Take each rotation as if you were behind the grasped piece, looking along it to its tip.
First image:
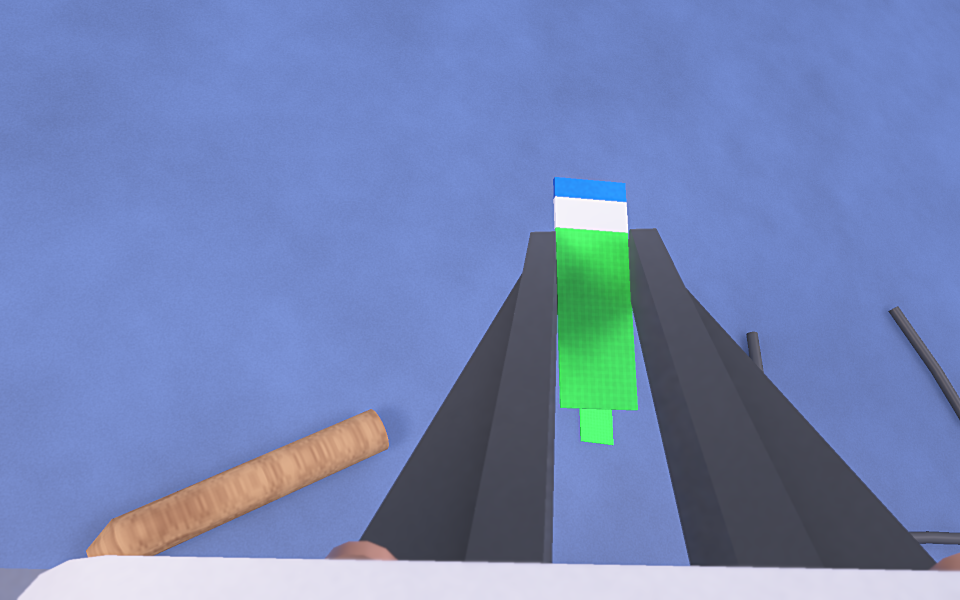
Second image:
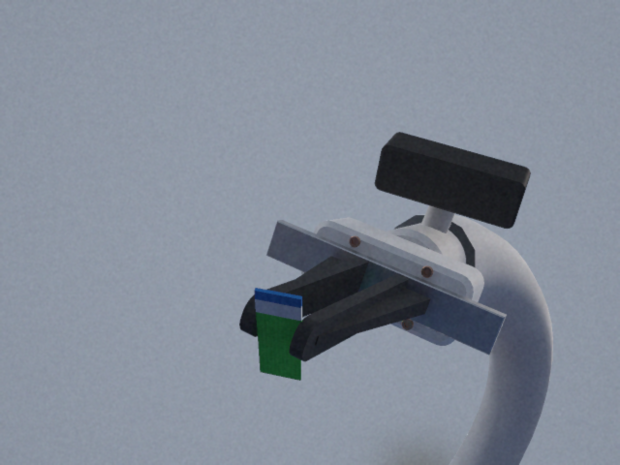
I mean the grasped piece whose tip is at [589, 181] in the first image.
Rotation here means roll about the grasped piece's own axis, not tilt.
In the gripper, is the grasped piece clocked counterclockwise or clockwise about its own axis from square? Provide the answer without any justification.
Clockwise
